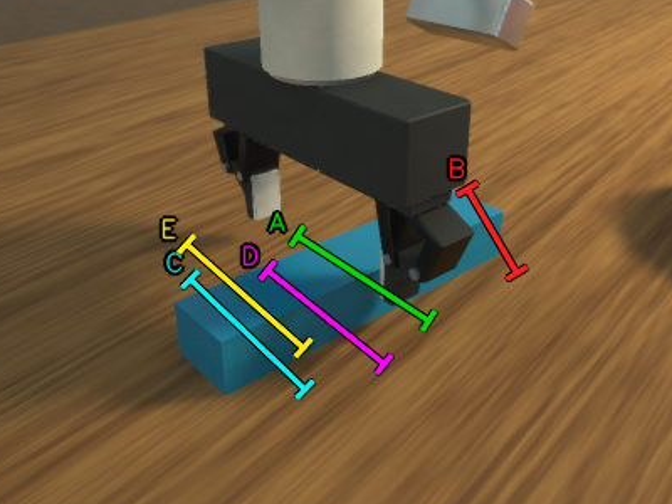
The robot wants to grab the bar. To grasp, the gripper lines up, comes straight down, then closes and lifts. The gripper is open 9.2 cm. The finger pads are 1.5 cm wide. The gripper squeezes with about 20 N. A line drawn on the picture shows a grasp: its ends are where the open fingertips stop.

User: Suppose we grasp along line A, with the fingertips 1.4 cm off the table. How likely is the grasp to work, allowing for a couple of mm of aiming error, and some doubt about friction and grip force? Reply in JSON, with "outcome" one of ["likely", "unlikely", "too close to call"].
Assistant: {"outcome": "likely"}
